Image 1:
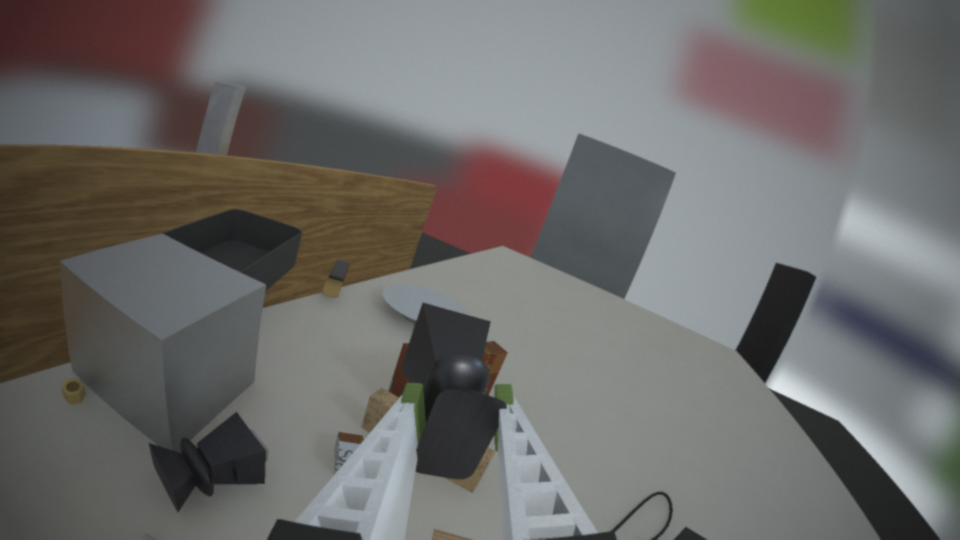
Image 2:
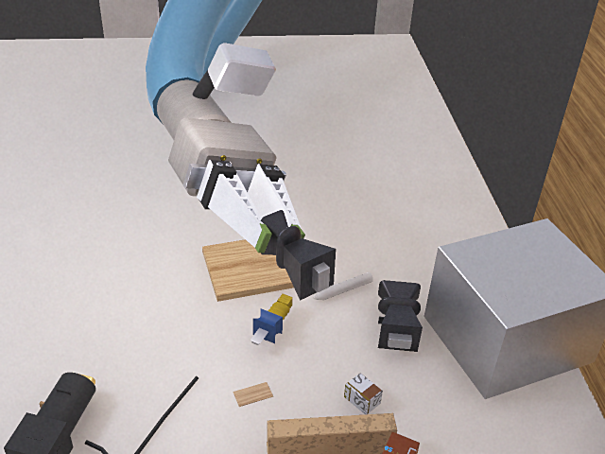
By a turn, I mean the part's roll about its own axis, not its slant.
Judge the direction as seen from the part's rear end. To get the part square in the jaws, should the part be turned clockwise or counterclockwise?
counterclockwise
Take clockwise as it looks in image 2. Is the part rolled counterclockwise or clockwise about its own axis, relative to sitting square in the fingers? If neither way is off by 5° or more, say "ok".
counterclockwise
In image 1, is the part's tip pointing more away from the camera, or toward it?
away
